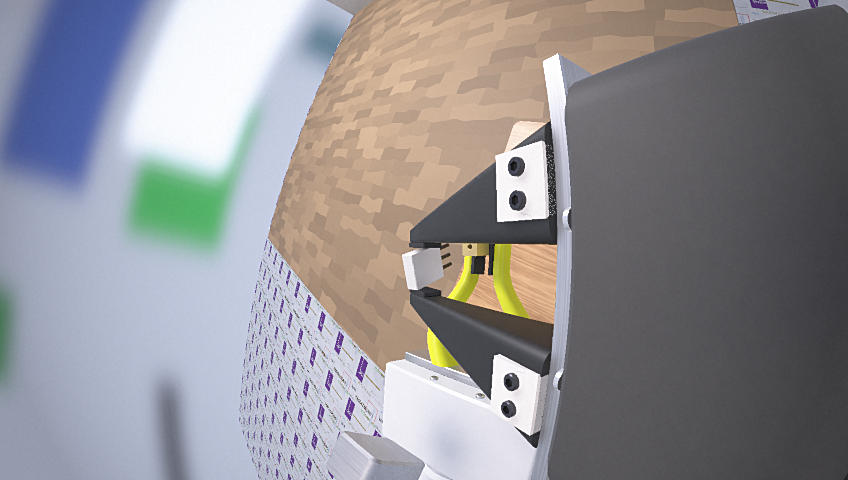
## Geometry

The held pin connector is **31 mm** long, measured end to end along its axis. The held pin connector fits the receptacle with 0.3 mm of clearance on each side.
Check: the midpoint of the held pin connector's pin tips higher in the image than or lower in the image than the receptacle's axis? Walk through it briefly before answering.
Tip at (449, 254), receptacle at (469, 237)
Gap along the axis ≈ 12.4 mm
Pushed straight in, it lands at (464, 253)
Its miss has a component of 16.1 px down in the image
Scale that way ≈ 1.84 px/mm
Offset = 16.1 / 1.84 = 8.8 mm
Answer: lower
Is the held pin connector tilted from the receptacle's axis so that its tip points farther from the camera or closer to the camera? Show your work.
Tip at (449, 254)
30 mm back along its center line: (411, 272)
If it were straight, that would be at (404, 256)
The difference has a component of 4.2 px closer to the camera
At about 1.45 px/mm, that's 4.2 / 1.45 = 2.9 mm
Its tail end leans asin(2.9 / 30) = 6° that way, so its tip points farther from the camera
Answer: farther
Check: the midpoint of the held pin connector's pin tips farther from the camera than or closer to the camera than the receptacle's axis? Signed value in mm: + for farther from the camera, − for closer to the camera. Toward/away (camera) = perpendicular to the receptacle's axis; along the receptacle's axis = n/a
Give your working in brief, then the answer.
Tip at (449, 254), receptacle at (469, 237)
Gap along the axis ≈ 12.4 mm
Pushed straight in, it lands at (464, 253)
Its miss has a component of 5.9 px farther from the camera
Scale that way ≈ 1.43 px/mm
Offset = 5.9 / 1.43 = 4.1 mm
Answer: 4.1
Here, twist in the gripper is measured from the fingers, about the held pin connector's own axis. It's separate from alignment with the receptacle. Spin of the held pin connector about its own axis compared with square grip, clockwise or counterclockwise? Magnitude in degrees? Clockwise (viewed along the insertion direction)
counterclockwise, 1°
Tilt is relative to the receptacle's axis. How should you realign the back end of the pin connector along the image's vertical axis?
Tilt it up
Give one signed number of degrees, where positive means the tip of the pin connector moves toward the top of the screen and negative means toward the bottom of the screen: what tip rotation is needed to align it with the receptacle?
-13
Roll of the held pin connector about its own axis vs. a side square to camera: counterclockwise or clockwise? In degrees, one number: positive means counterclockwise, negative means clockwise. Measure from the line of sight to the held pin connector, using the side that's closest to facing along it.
-21
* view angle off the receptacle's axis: 38°
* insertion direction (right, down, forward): [0.72, 0.00, 0.69]
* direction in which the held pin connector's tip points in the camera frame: [0.63, -0.23, 0.74]
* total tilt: 15°
